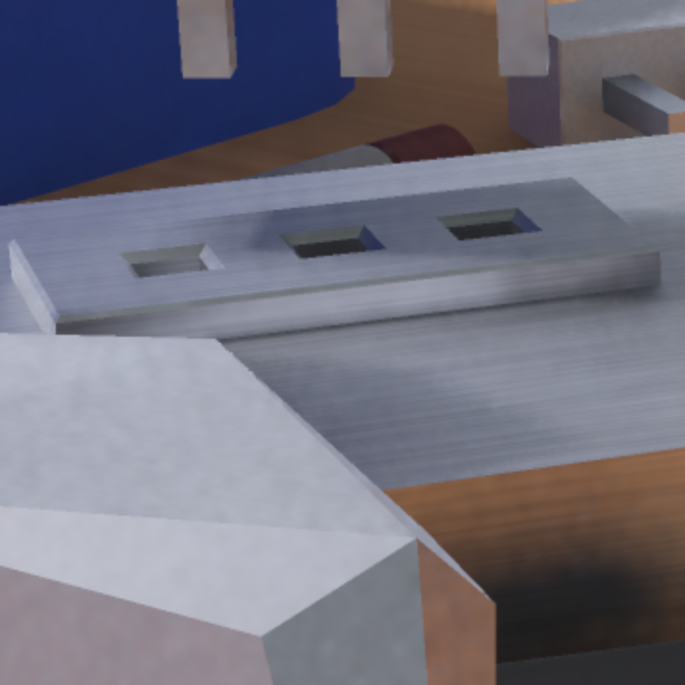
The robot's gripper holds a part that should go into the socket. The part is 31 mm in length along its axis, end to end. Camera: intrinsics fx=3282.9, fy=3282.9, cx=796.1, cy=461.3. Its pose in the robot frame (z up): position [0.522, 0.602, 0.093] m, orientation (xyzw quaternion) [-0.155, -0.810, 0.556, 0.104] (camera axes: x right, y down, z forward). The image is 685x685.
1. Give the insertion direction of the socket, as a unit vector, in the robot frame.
[0.00, 0.00, -1.00]

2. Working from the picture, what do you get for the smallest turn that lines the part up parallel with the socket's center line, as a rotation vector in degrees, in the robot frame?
[0, 0, 0]

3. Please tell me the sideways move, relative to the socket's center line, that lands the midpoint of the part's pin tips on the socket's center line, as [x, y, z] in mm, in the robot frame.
[6.0, 11.0, 0.0]

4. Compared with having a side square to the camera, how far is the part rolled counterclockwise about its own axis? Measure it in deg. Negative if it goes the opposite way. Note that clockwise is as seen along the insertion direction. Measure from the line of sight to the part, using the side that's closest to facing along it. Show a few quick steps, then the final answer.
Across its lower end, its midline runs from (186, 72) to (548, 69)
Square to the camera, that would run from (184, 77) to (547, 64)
So it's rolled about 7° clockwise
=> -7

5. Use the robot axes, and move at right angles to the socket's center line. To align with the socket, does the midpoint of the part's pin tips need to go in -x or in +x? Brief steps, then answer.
Move right ≈ -3.3 mm, along [-0.97, 0.23, 0.00]
Move away from the camera ≈ -12.1 mm, along [-0.23, -0.97, 0.00]
x: -3.3 × -0.97 + -12.1 × -0.23 = 6.0 mm
=> +x

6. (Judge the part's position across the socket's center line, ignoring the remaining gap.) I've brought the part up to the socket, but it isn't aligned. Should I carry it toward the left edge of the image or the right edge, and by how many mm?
The left edge, 3.3 mm

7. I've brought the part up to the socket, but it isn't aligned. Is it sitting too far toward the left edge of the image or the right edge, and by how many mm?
The right edge, 3.3 mm

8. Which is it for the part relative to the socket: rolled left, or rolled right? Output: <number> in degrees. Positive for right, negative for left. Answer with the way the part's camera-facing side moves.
-21

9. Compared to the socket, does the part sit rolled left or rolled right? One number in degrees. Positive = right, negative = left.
-21

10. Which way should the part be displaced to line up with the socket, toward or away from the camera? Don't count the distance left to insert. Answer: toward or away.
toward

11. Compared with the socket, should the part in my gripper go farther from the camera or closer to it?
It should go closer to the camera.

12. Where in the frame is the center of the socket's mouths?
(332, 241)

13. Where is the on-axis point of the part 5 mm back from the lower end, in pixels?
(364, 6)

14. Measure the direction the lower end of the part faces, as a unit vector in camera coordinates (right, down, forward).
[0.00, 0.93, 0.36]

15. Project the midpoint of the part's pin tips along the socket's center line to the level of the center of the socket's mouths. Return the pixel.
(373, 194)

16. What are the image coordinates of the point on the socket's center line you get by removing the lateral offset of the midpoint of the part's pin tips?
(325, 113)
